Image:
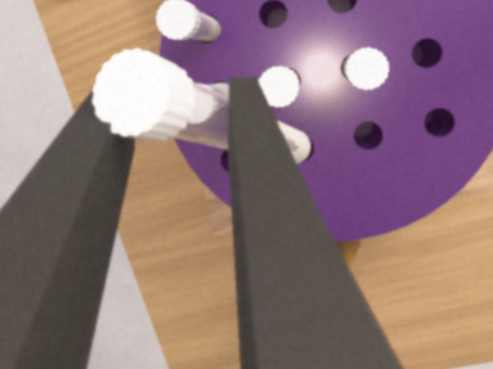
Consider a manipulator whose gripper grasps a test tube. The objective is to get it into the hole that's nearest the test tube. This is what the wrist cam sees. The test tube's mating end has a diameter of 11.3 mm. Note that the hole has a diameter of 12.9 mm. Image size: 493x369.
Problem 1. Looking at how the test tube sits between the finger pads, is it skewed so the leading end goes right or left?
Right
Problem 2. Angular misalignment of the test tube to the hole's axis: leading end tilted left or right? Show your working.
Leading end at (294, 146)
50 mm back along its center line: (245, 130)
If it were straight, that would be at (286, 175)
The difference has a component of 42.7 px left
At about 4.02 px/mm, that's 42.7 / 4.02 = 10.6 mm
Its rear end leans asin(10.6 / 50) = 12° that way, so its leading end points right
Answer: Right
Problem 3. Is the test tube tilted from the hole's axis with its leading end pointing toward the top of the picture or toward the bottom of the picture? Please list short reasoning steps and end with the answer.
Leading end at (294, 146)
50 mm back along its center line: (245, 130)
If it were straight, that would be at (286, 175)
The difference has a component of 43.0 px toward the top of the picture
At about 3.98 px/mm, that's 43.0 / 3.98 = 10.8 mm
Its rear end leans asin(10.8 / 50) = 12° that way, so its leading end points toward the bottom of the picture
Answer: Down
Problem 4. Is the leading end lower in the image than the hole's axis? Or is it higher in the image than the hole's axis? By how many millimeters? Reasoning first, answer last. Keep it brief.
Leading end at (294, 146), hole at (299, 148)
Gap along the axis ≈ 69.6 mm
Pushed straight in, it lands at (299, 124)
Its miss has a component of 23.2 px toward the top of the picture
Scale that way ≈ 2.19 px/mm
Offset = 23.2 / 2.19 = 10.6 mm
Answer: 10.6 mm higher
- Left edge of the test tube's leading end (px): (279, 146)
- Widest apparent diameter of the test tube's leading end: 30 px
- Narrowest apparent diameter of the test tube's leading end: 29 px
